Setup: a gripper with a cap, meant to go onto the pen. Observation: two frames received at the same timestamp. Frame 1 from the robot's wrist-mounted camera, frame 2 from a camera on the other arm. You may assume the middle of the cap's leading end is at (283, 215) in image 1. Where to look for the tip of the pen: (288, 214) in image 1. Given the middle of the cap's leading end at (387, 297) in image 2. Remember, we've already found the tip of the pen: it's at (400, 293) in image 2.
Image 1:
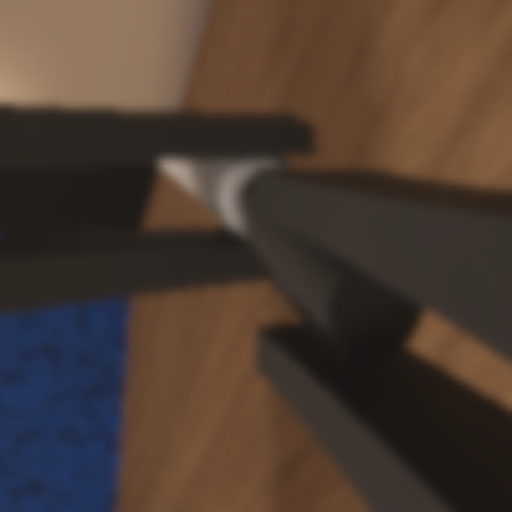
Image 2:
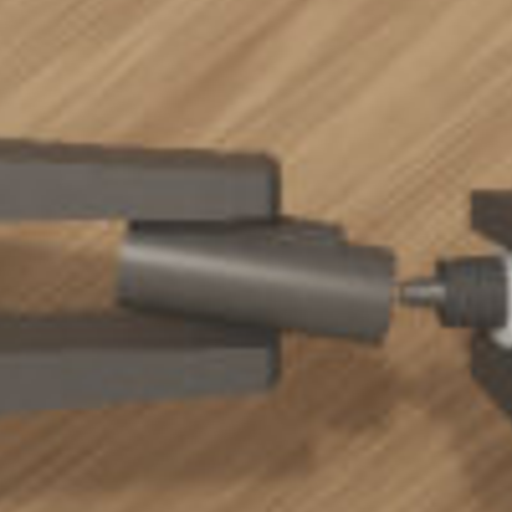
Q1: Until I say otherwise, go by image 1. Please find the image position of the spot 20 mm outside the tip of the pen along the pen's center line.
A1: (325, 239)

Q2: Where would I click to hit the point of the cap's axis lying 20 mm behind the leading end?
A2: (327, 260)

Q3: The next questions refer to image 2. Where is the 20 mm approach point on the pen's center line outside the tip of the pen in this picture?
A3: (260, 294)

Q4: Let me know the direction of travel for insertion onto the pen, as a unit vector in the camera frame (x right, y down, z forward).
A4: [0.99, 0.01, 0.10]

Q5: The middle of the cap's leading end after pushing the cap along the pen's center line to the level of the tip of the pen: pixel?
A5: (402, 297)

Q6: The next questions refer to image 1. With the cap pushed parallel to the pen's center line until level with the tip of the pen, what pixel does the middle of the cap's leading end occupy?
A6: (279, 213)

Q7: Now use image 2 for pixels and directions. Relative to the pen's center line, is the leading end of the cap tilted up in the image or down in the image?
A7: down

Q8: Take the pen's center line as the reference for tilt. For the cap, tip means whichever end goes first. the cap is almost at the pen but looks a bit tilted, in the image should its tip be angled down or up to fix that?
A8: its tip should be angled up.

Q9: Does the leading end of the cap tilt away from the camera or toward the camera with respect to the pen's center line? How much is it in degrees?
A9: toward, 2°

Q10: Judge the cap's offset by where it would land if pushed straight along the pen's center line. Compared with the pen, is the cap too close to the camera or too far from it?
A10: Too close

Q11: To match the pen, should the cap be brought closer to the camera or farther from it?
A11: Farther
